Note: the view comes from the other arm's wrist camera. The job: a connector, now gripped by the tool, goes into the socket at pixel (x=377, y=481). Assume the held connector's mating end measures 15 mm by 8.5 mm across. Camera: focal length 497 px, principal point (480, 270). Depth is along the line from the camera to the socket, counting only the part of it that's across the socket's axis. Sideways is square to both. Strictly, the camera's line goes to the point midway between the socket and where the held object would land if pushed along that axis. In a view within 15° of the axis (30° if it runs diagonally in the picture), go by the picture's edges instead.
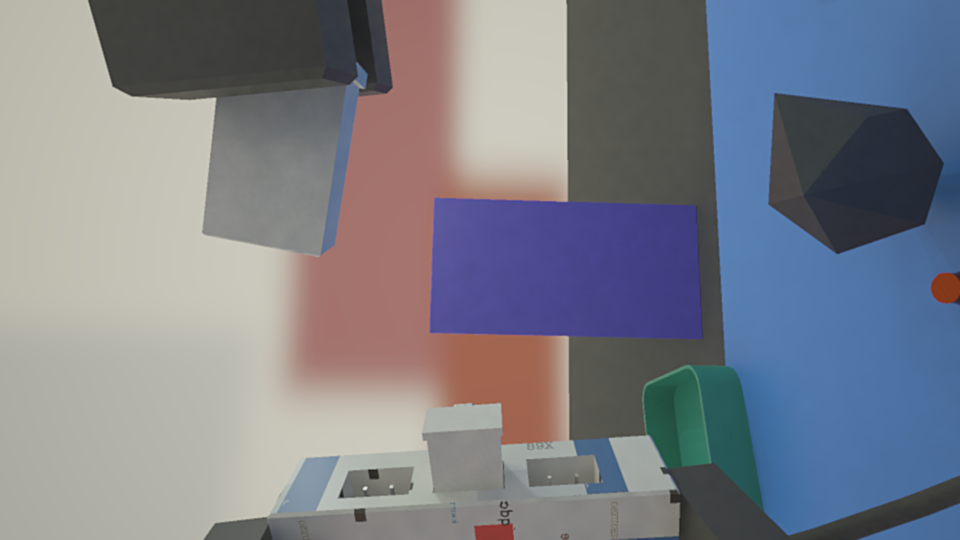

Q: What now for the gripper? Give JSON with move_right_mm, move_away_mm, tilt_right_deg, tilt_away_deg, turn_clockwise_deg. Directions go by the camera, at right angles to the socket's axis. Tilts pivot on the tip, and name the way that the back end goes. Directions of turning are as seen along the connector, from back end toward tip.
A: {"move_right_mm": 9.2, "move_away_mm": 24.2, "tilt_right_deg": -18, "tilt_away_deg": 1, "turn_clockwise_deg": 4}
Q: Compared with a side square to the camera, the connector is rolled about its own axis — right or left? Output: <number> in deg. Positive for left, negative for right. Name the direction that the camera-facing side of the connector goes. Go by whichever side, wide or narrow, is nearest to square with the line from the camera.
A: 17.1
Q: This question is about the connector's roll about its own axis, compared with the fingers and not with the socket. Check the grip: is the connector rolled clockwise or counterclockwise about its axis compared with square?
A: Counterclockwise
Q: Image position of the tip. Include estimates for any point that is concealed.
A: (272, 241)
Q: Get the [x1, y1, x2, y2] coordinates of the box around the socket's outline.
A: [337, 466, 414, 498]
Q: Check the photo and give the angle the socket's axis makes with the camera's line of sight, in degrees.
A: 52.2 deg
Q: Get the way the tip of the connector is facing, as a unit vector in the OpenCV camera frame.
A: [-0.21, 0.96, 0.19]
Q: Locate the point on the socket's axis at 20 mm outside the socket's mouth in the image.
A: (363, 403)
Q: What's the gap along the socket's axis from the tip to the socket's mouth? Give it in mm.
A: 61.8 mm
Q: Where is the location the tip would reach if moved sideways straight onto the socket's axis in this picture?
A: (328, 209)
